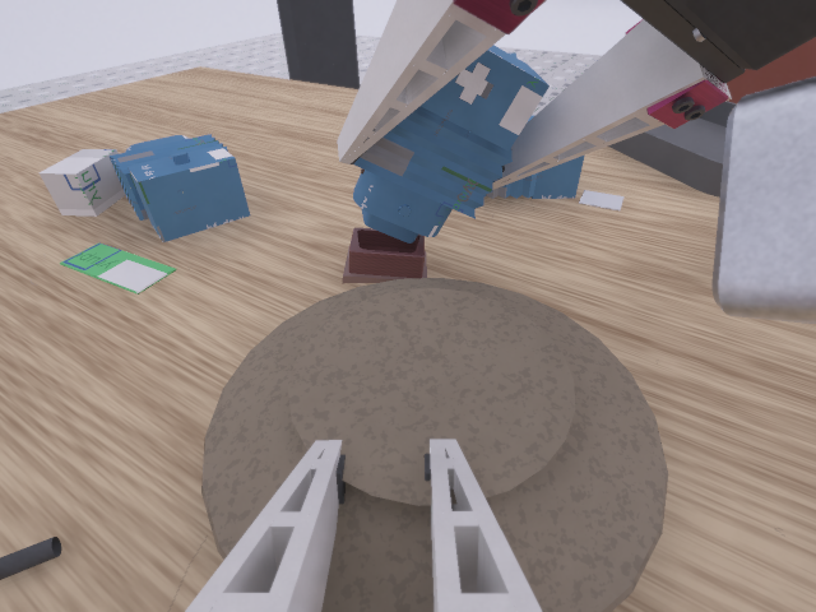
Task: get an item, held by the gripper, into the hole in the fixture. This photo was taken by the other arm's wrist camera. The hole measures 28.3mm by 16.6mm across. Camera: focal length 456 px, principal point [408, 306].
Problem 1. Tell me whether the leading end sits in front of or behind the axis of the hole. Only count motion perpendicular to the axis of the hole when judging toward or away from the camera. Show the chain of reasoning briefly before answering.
Leading end at [388, 226], hole at [388, 241]
Gap along the axis ≈ 4.9 mm
Pushed straight in, it lands at [387, 235]
Its miss has a component of 5.3 px away from the viewer
Scale that way ≈ 1.15 px/mm
Offset = 5.3 / 1.15 = 4.6 mm
So: behind
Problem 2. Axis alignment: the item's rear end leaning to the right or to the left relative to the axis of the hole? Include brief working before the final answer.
Leading end at [388, 226]
50 mm back along its center line: [442, 121]
If it were straight, that would be at [396, 107]
The difference has a component of 47.4 px to the right
At about 2.65 px/mm, that's 47.4 / 2.65 = 17.9 mm
Its rear end leans asin(17.9 / 50) = 21° that way, so its leading end points to the left
So: right
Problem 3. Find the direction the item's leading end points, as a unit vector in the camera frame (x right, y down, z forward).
[-0.44, 0.70, 0.56]
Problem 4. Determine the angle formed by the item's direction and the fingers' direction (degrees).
30°
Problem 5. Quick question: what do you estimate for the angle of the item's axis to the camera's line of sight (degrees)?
63°
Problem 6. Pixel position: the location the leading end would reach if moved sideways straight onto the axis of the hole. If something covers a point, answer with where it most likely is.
[388, 231]
